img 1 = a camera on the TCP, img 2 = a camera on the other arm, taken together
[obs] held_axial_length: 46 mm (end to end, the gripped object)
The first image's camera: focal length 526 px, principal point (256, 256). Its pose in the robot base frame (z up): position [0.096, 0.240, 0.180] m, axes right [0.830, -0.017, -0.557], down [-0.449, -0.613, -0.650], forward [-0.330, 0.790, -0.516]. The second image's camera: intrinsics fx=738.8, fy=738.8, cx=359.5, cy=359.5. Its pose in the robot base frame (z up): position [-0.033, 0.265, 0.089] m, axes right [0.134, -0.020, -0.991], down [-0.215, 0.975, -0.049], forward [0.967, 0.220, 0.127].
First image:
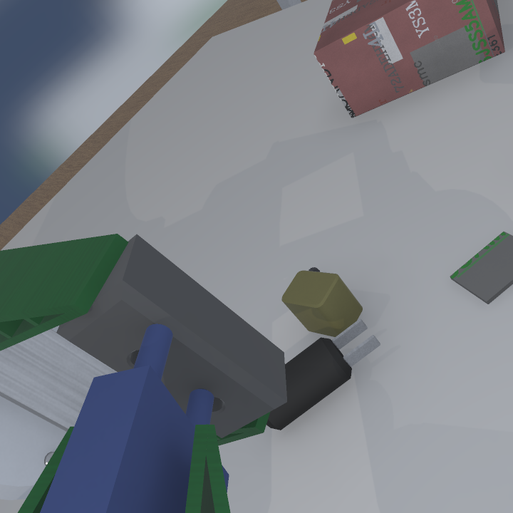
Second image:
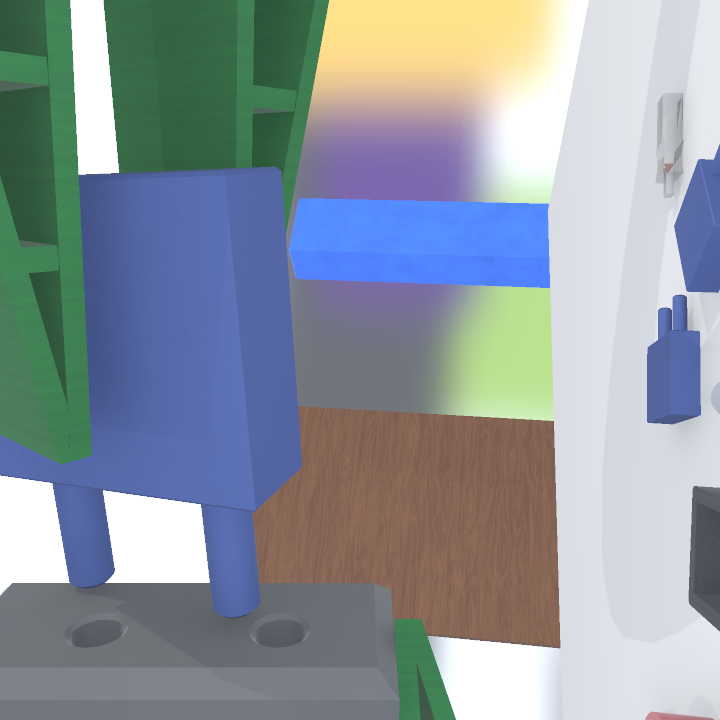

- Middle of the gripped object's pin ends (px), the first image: (182, 364)
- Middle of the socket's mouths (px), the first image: (178, 384)
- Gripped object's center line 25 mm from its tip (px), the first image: (154, 482)
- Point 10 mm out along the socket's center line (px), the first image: (172, 425)
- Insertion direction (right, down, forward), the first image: [-0.01, -0.60, 0.80]
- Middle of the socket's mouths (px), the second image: (188, 629)
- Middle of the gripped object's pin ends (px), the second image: (162, 592)
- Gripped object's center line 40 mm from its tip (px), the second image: (114, 237)
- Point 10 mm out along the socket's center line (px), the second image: (183, 542)
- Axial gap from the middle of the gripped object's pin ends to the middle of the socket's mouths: 0.9 mm
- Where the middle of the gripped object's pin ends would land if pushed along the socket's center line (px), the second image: (162, 599)
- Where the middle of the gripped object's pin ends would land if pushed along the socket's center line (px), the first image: (182, 361)

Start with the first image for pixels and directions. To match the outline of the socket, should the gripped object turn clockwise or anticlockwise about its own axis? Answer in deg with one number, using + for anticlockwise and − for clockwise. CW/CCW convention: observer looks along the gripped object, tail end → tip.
20.6

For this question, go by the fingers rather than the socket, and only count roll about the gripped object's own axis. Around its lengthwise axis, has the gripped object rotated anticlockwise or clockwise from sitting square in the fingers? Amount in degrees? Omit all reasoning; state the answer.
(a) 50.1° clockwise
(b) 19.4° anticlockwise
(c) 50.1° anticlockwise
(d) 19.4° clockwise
b

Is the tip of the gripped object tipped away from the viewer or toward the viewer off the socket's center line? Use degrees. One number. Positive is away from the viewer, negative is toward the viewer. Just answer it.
-1.0

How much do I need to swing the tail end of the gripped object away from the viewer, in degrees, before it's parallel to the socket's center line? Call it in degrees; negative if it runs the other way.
-1.0

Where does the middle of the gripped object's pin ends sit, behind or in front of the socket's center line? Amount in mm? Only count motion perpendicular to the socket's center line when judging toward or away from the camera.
In front, 7.3 mm

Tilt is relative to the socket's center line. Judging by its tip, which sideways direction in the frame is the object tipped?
Right

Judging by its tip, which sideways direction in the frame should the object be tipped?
Left

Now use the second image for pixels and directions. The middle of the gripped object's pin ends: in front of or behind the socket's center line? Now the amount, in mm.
Behind, 6.8 mm

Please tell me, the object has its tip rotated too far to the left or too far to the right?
Too far to the right.

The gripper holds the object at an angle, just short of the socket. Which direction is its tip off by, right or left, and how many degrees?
Right, 3.3 degrees
